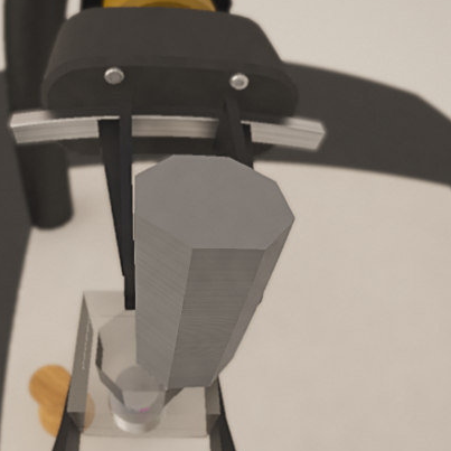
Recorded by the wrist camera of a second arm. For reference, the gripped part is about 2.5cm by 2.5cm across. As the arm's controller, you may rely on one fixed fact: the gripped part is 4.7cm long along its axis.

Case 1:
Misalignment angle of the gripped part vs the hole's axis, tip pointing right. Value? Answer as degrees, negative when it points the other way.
-2
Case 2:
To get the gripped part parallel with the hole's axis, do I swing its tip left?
no
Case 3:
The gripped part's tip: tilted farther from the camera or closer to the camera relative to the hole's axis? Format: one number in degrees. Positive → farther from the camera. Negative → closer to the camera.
-1
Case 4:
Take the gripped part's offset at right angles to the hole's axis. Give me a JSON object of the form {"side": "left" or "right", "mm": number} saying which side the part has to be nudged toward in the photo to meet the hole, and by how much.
{"side": "left", "mm": 10.1}
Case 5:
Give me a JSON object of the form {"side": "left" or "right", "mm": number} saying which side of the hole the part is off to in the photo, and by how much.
{"side": "right", "mm": 10.1}
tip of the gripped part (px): [183, 343]
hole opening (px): [144, 346]
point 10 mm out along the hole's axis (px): [144, 326]
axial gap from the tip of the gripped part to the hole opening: 2.2 mm
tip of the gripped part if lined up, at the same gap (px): [144, 342]
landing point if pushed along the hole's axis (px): [182, 347]
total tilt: 2°
